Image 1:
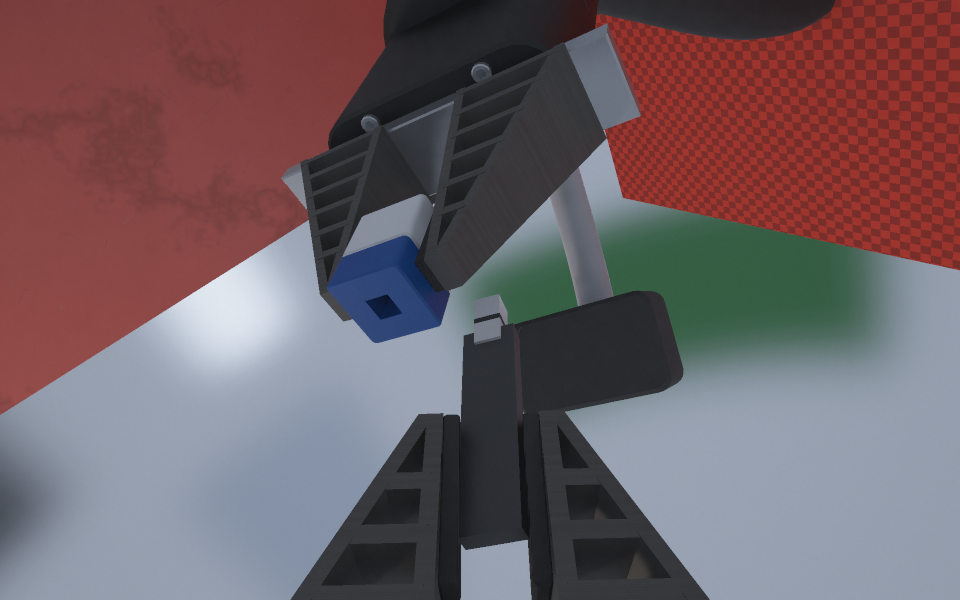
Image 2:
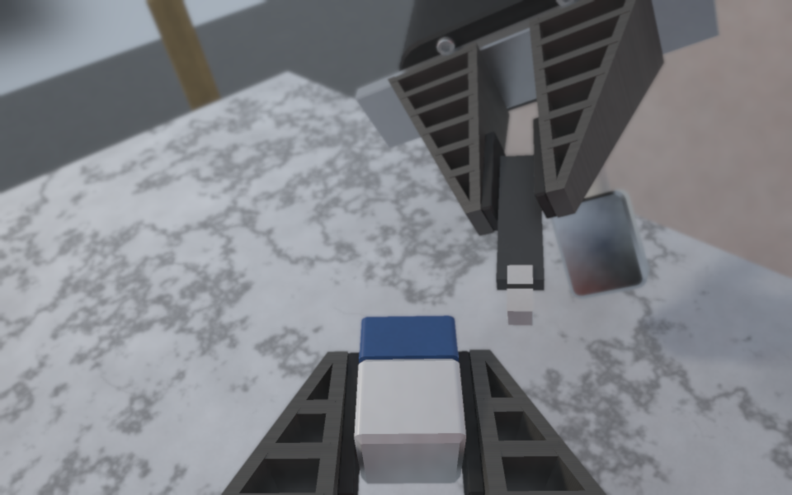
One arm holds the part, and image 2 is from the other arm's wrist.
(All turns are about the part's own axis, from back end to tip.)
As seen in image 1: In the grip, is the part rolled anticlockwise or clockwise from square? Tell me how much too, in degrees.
18° anticlockwise
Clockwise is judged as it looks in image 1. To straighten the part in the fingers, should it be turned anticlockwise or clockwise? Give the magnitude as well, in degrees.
18° clockwise
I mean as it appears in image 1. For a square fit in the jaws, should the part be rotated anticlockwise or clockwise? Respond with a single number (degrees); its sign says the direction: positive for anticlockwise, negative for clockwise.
-18
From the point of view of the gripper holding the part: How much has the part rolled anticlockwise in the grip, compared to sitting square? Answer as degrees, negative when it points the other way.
18
